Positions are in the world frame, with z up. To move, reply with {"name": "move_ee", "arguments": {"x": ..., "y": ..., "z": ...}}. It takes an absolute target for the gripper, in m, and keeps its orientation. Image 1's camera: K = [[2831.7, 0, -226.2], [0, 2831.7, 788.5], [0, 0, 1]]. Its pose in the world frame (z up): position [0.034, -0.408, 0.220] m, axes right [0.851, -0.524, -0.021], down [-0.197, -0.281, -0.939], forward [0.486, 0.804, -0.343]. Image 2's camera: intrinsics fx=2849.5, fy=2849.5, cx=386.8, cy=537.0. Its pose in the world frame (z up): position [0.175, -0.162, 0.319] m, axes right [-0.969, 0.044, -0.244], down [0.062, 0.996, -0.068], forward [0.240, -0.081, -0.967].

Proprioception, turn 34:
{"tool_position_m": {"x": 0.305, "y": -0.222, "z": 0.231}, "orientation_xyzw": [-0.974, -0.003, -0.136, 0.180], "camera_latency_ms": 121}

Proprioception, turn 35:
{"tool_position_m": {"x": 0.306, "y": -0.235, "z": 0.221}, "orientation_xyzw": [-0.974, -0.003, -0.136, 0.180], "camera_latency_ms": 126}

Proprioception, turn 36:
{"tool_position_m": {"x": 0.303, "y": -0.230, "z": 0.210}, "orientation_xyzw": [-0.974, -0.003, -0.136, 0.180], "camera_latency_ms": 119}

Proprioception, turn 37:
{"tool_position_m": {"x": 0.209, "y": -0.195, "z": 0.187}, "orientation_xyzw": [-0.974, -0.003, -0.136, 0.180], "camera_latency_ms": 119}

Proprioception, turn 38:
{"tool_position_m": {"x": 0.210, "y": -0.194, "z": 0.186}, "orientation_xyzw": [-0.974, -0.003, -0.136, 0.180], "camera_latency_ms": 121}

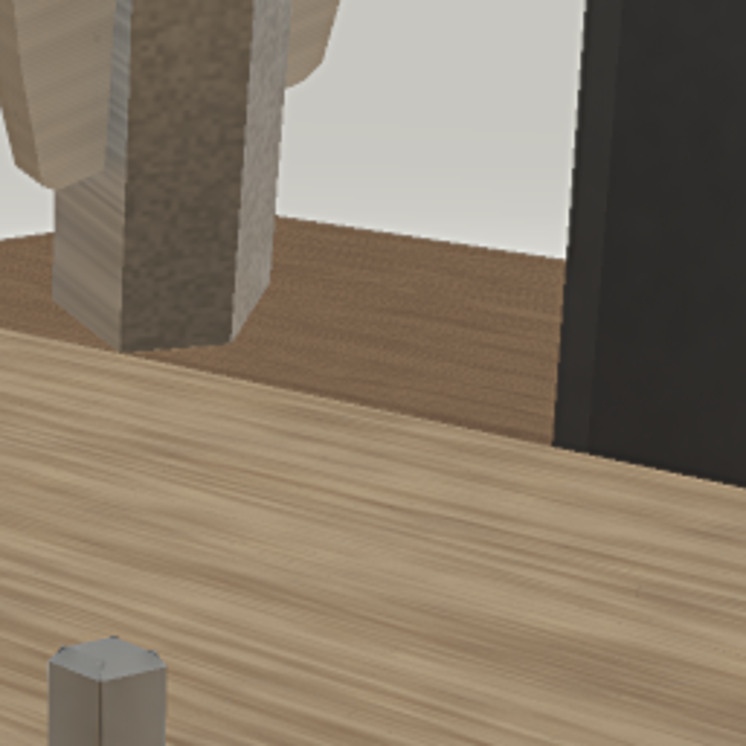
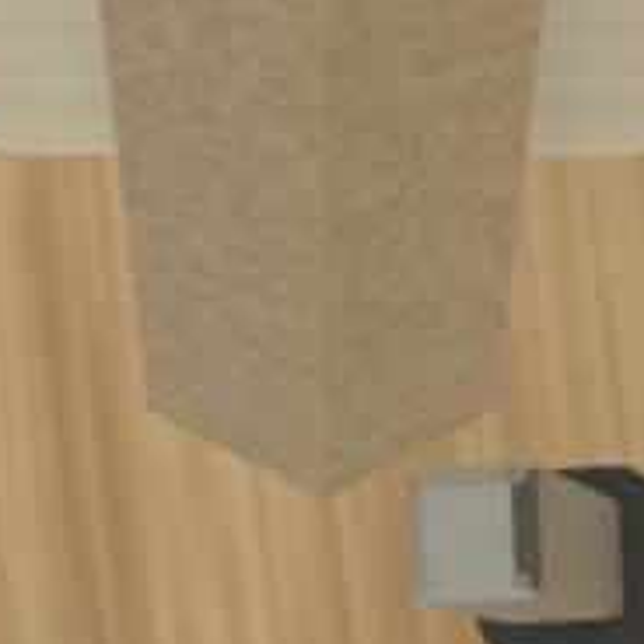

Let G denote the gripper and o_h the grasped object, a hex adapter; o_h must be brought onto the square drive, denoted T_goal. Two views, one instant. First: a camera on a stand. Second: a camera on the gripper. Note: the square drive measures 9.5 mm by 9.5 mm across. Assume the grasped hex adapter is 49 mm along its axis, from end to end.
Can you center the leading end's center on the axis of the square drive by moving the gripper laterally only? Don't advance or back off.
{"name": "move_ee", "arguments": {"x": 0.211, "y": -0.185, "z": 0.186}}

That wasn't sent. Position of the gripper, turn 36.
{"x": 0.303, "y": -0.230, "z": 0.210}

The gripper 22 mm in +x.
{"name": "move_ee", "arguments": {"x": 0.232, "y": -0.194, "z": 0.186}}
